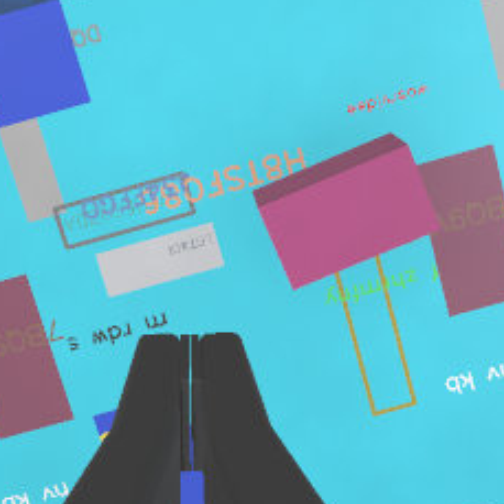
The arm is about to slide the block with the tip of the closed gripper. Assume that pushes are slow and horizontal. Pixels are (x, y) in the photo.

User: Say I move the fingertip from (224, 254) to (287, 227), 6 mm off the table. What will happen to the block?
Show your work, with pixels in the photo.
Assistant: In the photo, it goes mostly right.
The center of mass is at (343, 209). Projected to the push's height, it's at (340, 204).
The push's line passes through the center of mass.
Pushing right, through the center of mass, slides it with almost no turn.
Answer: It slides along with almost no turn.
